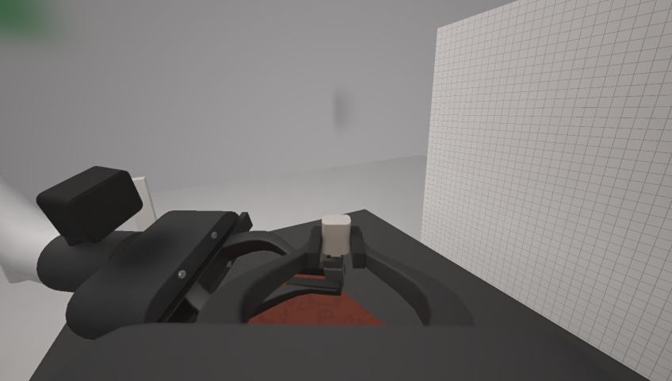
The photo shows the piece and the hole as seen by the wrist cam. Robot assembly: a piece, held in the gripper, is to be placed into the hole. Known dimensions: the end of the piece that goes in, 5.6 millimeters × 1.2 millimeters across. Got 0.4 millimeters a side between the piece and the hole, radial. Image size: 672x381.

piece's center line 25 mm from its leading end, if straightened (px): (332, 221)
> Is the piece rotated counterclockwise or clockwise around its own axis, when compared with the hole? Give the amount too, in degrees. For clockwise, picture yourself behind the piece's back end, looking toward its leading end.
Hard to tell from this view: probably between 12.0° clockwise and 20.0° counterclockwise. A closer look or another angle would help.
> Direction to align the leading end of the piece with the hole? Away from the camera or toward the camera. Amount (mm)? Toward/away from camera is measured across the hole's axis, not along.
away, 1 mm
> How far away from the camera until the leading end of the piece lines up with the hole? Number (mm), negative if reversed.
1
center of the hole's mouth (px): (332, 256)
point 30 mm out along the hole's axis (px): (327, 215)
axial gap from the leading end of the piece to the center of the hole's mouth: 1 mm
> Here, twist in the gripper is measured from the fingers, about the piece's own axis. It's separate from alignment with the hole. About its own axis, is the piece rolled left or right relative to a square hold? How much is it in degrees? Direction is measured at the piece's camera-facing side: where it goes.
Hard to tell from this view: probably between 26.0° left and 6.0° right. A closer look or another angle would help.
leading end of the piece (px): (335, 255)
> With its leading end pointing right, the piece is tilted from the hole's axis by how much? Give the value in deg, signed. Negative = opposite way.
-4.9
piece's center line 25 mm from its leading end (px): (336, 220)
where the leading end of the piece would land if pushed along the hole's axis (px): (336, 257)
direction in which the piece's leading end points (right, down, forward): [-0.01, 0.86, 0.51]
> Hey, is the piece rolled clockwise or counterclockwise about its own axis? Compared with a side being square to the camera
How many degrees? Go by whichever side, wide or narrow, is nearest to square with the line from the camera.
Can't tell exactly from this view: somewhere between 10.0° clockwise and 22.0° counterclockwise. I'd look again from closer, or from another side.
